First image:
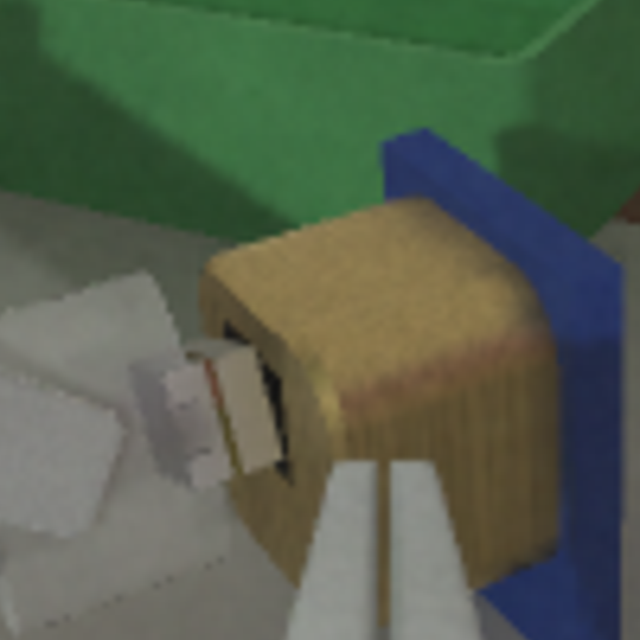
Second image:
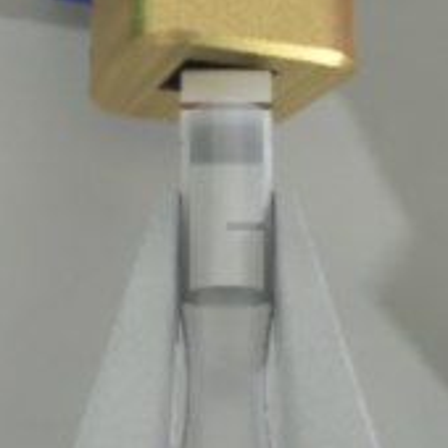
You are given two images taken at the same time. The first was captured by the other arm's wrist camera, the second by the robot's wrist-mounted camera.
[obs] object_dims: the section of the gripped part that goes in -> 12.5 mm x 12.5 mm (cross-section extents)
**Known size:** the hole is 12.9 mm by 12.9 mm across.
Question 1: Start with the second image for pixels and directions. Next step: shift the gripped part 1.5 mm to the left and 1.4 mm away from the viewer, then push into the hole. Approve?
Not yet. Twist the gripped part 22° clockwise, as seen from its tail end. Then make that move, and push it straight in.

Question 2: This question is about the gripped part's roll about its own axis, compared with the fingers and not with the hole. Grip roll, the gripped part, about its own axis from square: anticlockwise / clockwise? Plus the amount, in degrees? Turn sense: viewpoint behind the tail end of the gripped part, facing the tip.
0°

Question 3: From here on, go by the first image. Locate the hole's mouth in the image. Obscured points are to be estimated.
(257, 402)

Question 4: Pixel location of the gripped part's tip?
(248, 395)

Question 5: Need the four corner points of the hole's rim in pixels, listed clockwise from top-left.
(226, 325), (277, 378), (289, 480), (239, 424)

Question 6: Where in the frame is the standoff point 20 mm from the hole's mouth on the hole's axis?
(83, 462)

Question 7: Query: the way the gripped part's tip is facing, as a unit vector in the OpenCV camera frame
[0.88, -0.32, 0.36]

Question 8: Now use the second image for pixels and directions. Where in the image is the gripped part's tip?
(226, 85)

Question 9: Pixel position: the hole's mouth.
(216, 80)

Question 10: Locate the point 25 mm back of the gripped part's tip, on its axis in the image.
(226, 254)

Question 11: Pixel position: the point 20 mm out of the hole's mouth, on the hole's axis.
(215, 212)

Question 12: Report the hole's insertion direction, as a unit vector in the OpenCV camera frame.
[0.00, -0.97, 0.22]

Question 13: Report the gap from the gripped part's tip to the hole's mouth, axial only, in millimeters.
1.2

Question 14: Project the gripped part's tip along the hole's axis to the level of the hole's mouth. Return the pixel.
(226, 77)

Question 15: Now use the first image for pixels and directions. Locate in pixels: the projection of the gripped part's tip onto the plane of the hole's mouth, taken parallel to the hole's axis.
(259, 392)

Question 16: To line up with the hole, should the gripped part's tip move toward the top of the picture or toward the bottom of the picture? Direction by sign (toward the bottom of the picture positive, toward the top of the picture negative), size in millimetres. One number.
1.0
